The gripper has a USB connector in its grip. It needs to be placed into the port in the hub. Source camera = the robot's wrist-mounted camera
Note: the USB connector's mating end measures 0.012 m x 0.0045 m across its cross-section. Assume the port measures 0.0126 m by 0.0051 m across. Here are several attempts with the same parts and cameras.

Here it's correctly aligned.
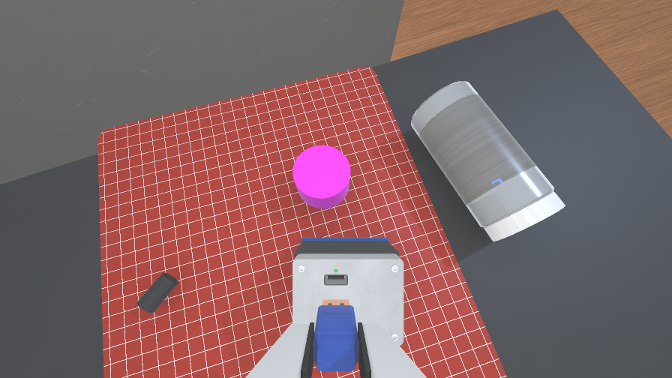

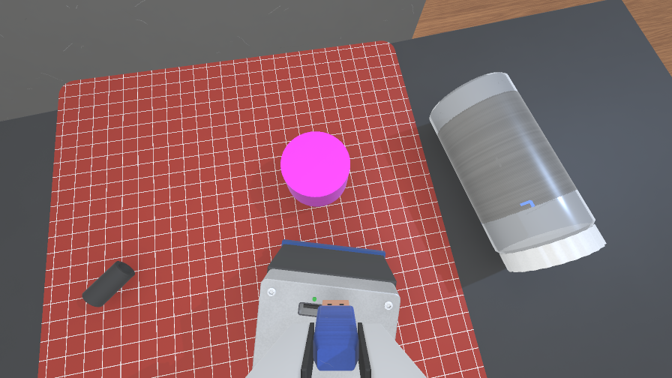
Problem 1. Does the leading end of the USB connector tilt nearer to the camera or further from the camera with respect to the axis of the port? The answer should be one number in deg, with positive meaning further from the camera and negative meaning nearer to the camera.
+4.8
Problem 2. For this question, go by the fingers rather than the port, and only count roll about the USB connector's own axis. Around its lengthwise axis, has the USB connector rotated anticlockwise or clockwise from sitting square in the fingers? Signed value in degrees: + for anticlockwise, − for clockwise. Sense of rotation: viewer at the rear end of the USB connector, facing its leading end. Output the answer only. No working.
0.0
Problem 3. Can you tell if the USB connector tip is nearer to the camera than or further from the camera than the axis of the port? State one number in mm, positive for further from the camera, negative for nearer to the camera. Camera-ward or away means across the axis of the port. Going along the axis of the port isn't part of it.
-4
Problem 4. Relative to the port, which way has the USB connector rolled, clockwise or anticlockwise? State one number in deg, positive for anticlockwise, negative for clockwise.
+6.6
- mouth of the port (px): [313, 310]
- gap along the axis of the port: 0 mm
